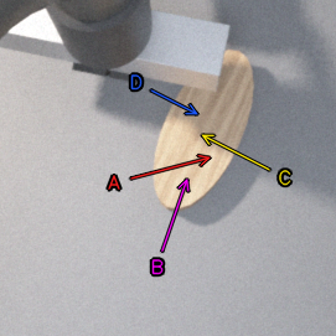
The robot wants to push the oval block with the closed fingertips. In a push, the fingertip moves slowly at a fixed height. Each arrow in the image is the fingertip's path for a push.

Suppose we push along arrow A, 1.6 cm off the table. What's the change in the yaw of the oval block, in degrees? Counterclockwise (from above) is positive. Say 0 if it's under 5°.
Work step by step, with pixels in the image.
The push goes from [131, 178] to [209, 157].
In the image, it goes mostly right.
The center of mass is at [203, 131].
The push's line passes below the center of mass.
Pushing right, below the center of mass, turns it counterclockwise.
Answer: 28
